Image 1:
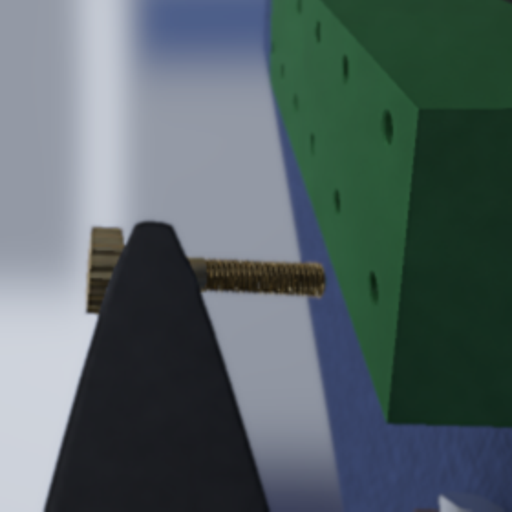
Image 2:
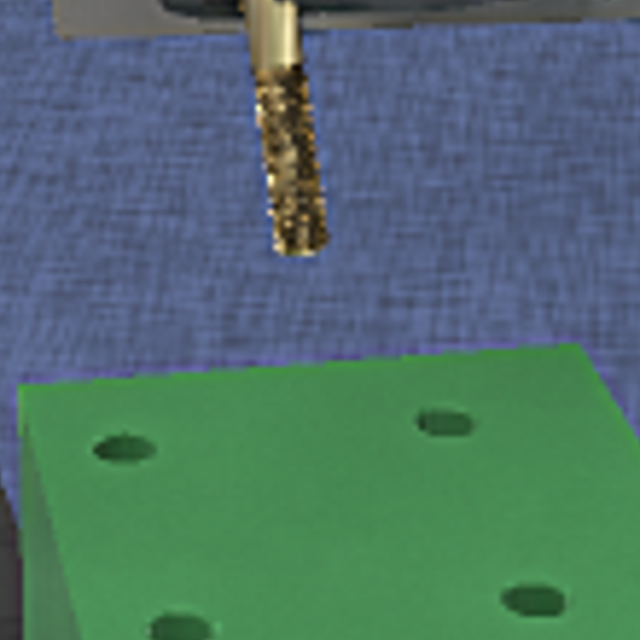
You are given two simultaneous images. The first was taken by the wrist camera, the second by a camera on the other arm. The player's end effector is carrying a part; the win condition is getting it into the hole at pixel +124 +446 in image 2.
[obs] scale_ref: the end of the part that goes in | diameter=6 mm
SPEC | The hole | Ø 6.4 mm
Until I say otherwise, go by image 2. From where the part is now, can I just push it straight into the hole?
No. Tilt the part's back end 10° right and 7° to the near side, pivoting on its tip. Move the part 18.8 mm left and 19.7 mm to the near side. Then push it straight in.
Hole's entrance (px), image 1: [387, 127]
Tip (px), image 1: [320, 280]
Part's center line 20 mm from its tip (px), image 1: [208, 274]
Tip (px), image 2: [302, 247]
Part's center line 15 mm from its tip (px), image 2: [284, 114]
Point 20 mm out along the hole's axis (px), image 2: [124, 276]
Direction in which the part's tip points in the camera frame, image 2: [0.17, 0.86, 0.48]
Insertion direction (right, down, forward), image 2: [0.01, 0.81, 0.59]
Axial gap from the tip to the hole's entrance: 14.1 mm
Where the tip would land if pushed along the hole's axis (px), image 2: [297, 361]
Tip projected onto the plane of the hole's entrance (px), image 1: [402, 281]
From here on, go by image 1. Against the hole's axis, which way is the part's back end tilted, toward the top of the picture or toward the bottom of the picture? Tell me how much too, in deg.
3° up
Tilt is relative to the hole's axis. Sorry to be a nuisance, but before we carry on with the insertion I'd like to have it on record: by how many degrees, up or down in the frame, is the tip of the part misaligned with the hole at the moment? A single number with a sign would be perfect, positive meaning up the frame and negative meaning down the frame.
-3°
